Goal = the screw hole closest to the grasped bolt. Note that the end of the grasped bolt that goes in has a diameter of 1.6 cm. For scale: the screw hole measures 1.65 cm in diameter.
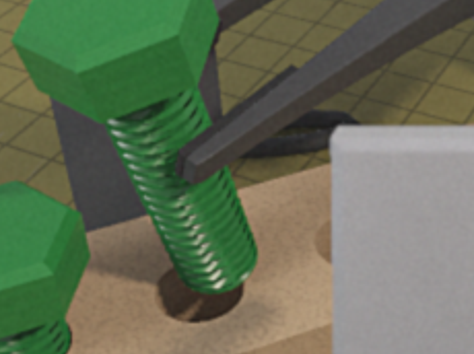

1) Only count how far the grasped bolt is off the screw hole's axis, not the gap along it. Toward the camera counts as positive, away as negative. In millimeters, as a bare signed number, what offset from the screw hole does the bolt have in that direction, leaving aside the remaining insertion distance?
-5
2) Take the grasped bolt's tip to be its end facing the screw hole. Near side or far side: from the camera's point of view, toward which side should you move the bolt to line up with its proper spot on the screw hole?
Near side
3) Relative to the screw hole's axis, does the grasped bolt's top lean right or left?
left
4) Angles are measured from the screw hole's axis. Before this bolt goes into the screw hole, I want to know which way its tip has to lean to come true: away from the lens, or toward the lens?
Toward the lens
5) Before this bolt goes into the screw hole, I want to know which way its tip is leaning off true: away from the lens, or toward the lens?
Away from the lens
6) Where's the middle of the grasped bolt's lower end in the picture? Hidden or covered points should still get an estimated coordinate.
(218, 261)
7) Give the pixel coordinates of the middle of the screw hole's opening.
(199, 289)
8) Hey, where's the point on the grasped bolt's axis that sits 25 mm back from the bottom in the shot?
(180, 172)
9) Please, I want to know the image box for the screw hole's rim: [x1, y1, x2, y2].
[154, 259, 244, 322]
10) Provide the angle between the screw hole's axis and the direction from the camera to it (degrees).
45.6
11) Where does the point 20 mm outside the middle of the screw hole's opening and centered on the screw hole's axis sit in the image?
(187, 207)
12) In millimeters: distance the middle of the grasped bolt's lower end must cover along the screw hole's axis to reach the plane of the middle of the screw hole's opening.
2 mm
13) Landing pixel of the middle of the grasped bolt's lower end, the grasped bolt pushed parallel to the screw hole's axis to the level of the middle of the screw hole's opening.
(219, 268)
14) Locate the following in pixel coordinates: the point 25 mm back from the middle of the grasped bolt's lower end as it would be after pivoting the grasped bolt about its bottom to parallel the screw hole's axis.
(205, 155)
